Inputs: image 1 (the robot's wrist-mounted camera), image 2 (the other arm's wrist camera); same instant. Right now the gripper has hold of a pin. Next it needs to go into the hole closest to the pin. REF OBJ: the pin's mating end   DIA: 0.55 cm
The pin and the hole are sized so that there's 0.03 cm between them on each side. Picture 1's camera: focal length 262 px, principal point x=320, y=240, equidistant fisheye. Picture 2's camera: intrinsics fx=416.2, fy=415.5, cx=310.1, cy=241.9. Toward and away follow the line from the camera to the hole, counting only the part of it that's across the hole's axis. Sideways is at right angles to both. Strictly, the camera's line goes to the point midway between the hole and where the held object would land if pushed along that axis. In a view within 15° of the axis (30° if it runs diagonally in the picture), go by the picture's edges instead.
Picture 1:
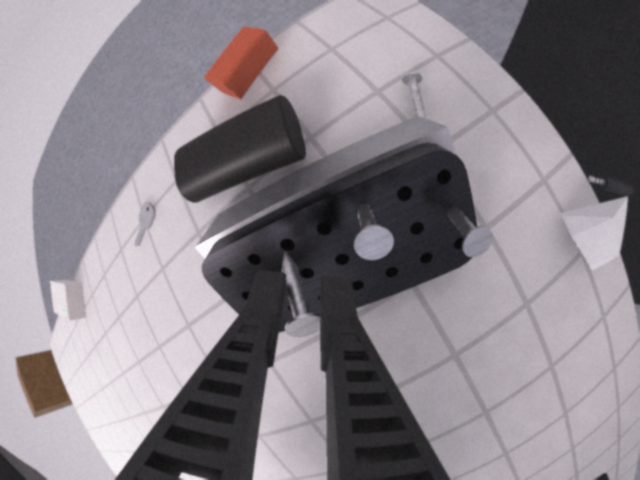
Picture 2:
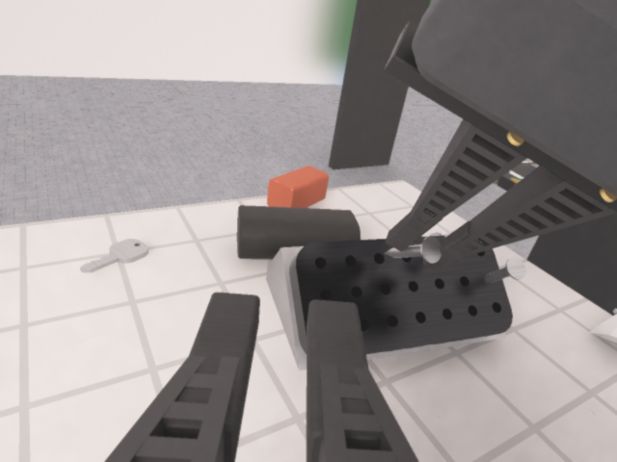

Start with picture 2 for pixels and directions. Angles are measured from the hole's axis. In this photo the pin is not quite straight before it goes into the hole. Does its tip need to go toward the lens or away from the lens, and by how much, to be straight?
Away from the lens, 2.2°
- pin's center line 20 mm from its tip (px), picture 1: x=296, y=293
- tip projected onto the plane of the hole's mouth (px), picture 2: x=379, y=257
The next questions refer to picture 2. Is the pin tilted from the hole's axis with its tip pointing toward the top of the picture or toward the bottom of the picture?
up
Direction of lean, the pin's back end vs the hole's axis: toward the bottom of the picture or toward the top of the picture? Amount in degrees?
down, 18.4°
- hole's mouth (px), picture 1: x=287, y=244
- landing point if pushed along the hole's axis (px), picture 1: x=287, y=242
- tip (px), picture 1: x=285, y=252
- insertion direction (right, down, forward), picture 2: [-0.30, 0.33, 0.89]
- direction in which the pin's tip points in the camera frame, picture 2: [-0.49, 0.08, 0.87]
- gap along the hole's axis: 6.3 mm
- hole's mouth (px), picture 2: x=379, y=258
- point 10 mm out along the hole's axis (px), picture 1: x=284, y=260
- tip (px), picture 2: x=385, y=253
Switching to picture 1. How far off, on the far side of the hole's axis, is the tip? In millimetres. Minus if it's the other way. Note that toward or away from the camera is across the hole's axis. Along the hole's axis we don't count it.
-0.9
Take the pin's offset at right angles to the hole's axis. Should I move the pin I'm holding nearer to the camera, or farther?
I should move it farther.
